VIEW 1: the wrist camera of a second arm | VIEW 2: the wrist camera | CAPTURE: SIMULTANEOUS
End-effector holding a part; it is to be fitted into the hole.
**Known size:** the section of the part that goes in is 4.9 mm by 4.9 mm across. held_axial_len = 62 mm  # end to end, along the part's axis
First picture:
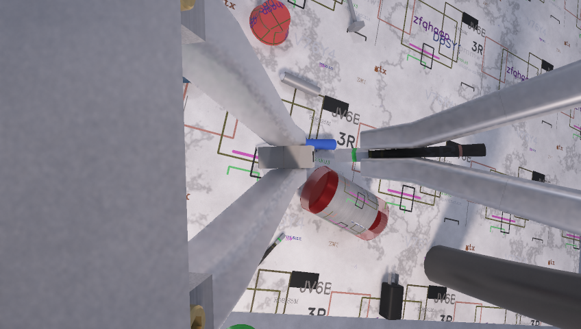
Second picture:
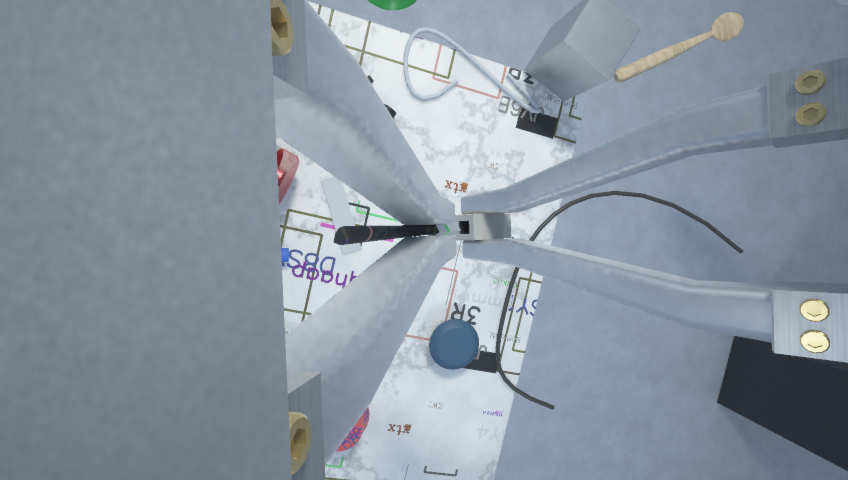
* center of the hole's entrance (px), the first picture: [313, 156]
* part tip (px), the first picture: [335, 155]
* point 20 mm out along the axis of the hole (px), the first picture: [353, 155]
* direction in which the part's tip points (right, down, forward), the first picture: [-0.92, 0.03, 0.38]
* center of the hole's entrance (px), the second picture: [464, 227]
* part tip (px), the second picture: [453, 228]
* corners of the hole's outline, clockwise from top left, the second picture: [458, 221], [469, 220], [469, 233], [459, 234]
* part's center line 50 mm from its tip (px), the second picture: [370, 233]
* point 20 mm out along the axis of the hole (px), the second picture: [432, 228]
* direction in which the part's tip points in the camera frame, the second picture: [0.56, -0.06, 0.82]
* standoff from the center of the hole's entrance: 1.14 cm
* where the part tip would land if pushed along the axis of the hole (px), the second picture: [471, 227]
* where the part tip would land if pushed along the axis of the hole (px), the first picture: [312, 156]
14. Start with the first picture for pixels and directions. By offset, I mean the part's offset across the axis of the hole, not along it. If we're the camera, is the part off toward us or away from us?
toward us
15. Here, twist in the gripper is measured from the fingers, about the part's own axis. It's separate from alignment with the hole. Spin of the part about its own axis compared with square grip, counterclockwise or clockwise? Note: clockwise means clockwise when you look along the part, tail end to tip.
counterclockwise
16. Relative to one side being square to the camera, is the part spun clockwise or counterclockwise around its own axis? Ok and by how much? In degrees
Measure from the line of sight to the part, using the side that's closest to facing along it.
Unclear from this view: probably between 6.0 degrees clockwise and 41.0 degrees counterclockwise. A closer look or another angle would help.
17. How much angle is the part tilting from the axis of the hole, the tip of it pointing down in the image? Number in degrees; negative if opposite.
+0.9
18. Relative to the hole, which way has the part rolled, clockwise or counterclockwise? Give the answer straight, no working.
counterclockwise
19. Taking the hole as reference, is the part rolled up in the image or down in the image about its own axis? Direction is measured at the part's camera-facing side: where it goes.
down
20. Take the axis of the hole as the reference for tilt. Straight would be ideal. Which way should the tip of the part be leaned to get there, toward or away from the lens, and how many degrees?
Toward the lens, 10.0°
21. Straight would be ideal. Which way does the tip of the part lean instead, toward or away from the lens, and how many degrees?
Away from the lens, 10.0°
